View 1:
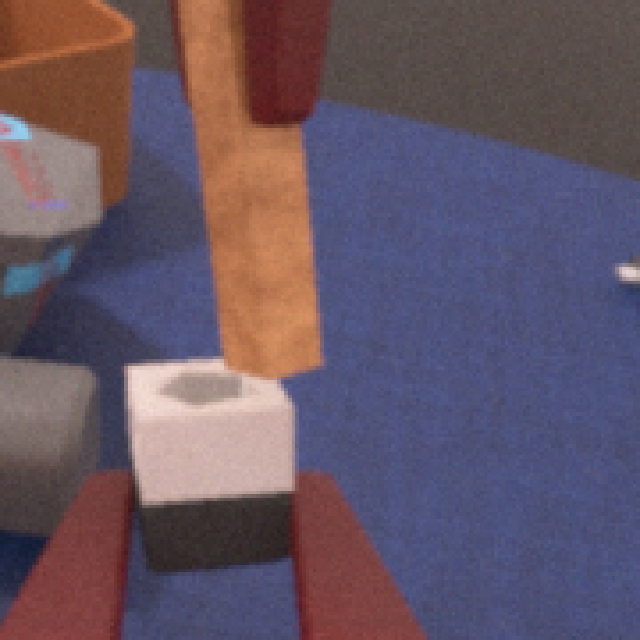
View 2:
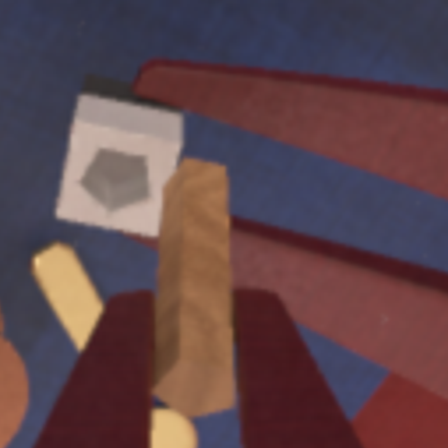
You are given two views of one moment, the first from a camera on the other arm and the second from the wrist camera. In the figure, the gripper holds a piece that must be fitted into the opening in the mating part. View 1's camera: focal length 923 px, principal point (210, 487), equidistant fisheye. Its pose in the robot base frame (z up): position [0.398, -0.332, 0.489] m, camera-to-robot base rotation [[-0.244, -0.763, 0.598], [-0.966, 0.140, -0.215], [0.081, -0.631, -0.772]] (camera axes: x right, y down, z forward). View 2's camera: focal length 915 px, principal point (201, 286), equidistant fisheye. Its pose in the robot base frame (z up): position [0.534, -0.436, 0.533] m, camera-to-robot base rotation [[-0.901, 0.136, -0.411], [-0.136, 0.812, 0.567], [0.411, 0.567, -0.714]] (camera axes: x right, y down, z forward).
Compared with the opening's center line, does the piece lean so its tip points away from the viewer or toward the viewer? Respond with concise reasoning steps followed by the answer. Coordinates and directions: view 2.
If it were straight, the piece would be seen about 29° from end-on
It's seen about 34° from end-on
Its rear end leans 34 - 29 = 5° away from the viewer, so its tip points toward the viewer
Answer: Toward

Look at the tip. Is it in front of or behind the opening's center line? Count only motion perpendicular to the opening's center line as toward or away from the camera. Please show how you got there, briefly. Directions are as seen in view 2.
View 2: tip at (198, 185), opening at (116, 181)
View 1: tip at (274, 361), opening at (205, 384)
Let g be the gap along the axis, d the offset away from view 2's camera, and s the offset to the right in view 2
s ≈ 13.8 mm
In view 2 it looks -1.1 mm out along the axis: 0.48 g + 0.87 d - 0.08 s = -1.1
In view 1 it looks 2.5 mm out along the axis: 0.93 g - 0.11 d - 0.35 s = 2.5
Solving: g = 7.4 mm, d = -4.1 mm
Answer: In front
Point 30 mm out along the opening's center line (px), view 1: (199, 154)
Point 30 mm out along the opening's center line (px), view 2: (104, 280)
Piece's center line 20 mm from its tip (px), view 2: (197, 262)
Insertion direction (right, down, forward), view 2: [-0.02, -0.57, 0.82]
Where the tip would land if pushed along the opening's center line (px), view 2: (197, 164)
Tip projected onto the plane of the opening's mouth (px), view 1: (274, 419)

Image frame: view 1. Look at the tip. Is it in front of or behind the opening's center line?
In front

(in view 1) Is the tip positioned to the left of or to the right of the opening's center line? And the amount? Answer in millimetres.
8.6 mm right

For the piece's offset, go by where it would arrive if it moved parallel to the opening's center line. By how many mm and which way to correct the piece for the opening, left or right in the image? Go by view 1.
8.6 mm left
